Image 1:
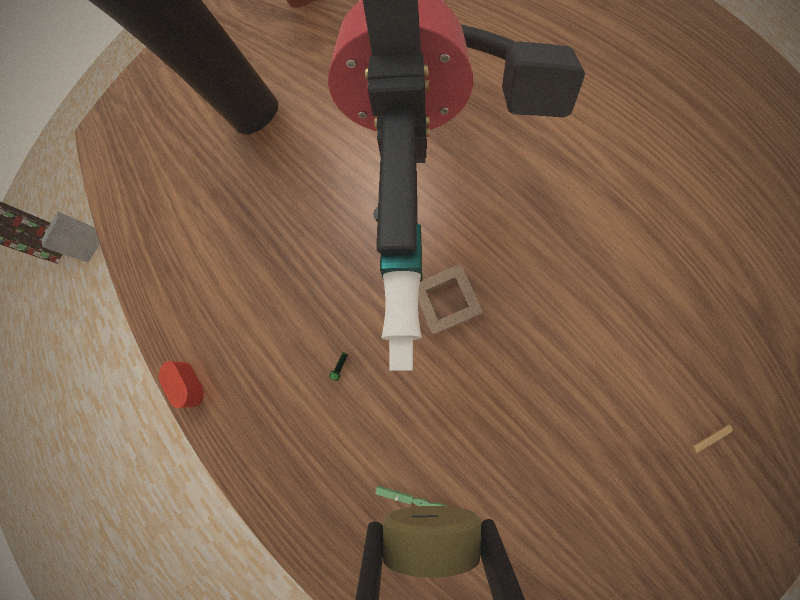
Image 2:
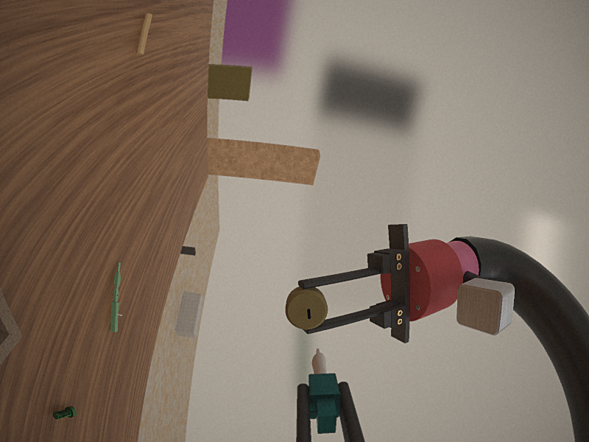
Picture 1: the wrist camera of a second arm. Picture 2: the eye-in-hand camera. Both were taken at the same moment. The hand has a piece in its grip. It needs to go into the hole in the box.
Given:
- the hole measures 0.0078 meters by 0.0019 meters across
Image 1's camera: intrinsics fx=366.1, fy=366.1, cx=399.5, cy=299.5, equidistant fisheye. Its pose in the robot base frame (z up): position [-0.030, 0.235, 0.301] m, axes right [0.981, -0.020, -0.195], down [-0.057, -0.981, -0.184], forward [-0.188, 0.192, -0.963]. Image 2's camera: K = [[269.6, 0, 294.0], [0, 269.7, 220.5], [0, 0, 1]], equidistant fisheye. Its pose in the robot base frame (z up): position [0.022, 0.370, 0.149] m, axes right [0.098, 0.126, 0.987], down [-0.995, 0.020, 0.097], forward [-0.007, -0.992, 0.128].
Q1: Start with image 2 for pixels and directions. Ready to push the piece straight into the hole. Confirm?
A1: No. Roll the piece 4° anticlockwise, as seen from its back end. Shift the piece 0.002 m to the left and 0.008 m nearer to the camera. Then push it straight in.
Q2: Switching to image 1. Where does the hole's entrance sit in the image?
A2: [425, 516]
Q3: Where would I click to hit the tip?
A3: [401, 370]
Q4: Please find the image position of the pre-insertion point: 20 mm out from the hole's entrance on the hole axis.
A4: [425, 456]
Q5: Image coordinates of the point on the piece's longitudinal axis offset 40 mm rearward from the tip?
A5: [402, 255]
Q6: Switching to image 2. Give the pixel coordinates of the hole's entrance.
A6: [308, 314]
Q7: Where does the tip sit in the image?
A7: [317, 353]
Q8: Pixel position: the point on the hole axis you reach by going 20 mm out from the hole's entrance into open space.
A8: [310, 324]
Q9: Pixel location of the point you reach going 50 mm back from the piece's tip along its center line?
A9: [325, 408]
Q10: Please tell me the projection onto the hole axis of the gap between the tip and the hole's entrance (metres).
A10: 0.047 m
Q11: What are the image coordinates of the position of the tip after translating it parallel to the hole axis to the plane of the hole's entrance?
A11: [313, 323]
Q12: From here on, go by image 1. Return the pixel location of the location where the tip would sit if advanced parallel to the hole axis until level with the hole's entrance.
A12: [400, 518]
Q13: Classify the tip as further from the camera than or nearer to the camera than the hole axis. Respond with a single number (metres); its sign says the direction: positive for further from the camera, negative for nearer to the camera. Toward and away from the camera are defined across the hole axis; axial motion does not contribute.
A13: -0.003
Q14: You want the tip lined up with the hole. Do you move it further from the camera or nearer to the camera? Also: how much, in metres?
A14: further, 0.003 m
